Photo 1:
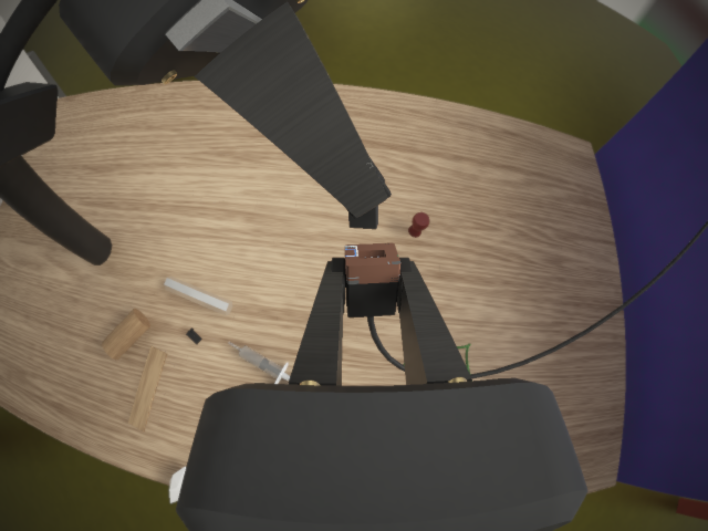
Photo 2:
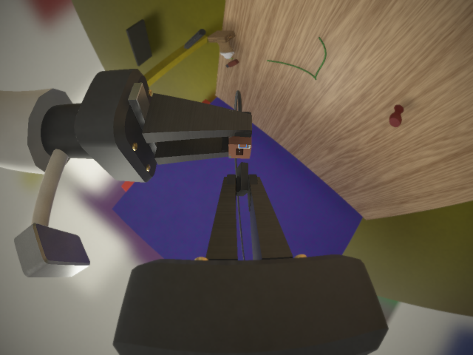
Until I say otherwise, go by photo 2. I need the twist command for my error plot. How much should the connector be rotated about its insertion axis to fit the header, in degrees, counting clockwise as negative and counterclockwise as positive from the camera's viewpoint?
16°
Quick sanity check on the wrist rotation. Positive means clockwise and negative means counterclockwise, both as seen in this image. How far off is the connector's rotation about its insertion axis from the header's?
16°
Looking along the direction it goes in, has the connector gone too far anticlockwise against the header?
No
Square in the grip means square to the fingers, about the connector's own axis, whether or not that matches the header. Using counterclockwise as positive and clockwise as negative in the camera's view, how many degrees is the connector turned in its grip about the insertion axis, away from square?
-15°
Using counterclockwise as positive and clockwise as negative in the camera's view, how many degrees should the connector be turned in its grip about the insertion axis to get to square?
+15°
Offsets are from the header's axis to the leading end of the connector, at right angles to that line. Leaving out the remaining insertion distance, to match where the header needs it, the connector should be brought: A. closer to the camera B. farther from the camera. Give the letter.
B
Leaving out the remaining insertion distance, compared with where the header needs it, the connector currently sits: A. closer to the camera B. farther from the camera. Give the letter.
A
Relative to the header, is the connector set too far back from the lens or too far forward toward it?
Too far forward toward the lens, 3.1 mm.
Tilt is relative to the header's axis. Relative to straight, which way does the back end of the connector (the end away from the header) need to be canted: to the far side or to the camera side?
Far side
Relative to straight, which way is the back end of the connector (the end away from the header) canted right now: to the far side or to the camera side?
Camera side
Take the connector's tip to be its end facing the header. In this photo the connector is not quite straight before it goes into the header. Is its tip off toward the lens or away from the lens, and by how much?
Away from the lens, 2°
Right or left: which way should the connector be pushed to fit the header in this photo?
It should be pushed to the left.
